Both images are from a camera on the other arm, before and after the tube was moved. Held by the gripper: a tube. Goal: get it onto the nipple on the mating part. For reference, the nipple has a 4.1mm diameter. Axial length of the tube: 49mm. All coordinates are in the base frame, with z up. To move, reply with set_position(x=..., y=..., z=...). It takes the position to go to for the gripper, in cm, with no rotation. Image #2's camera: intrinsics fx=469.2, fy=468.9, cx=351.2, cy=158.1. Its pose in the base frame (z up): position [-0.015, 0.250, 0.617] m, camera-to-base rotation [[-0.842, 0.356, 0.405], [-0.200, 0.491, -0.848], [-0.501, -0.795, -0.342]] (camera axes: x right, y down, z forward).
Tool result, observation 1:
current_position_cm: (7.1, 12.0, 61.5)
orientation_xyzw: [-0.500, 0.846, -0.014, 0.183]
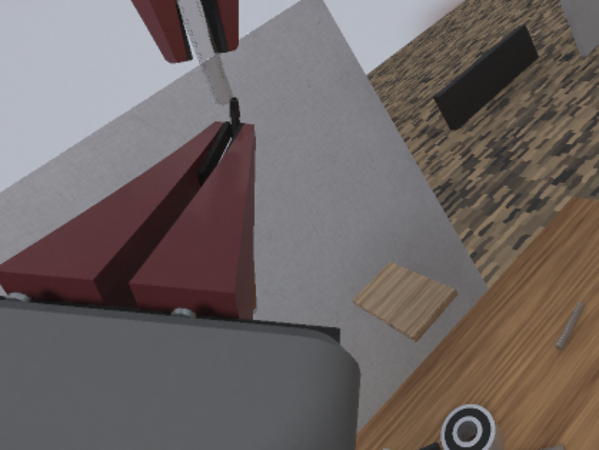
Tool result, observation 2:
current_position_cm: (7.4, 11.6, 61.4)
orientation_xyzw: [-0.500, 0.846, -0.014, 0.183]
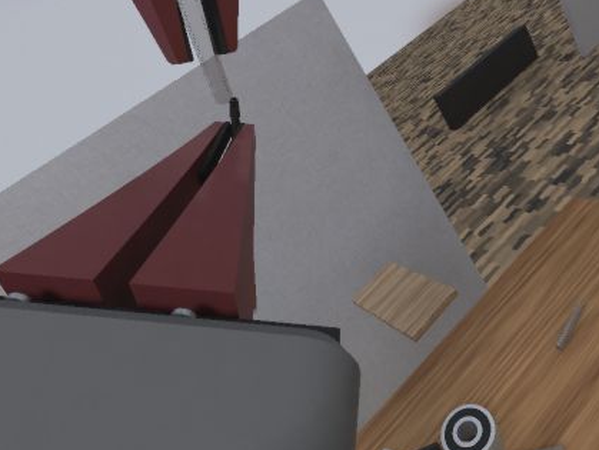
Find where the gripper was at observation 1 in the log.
(7.1, 12.0, 61.5)
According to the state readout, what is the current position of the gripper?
(7.4, 11.6, 61.4)
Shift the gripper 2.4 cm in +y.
set_position(x=7.4, y=14.0, z=61.4)
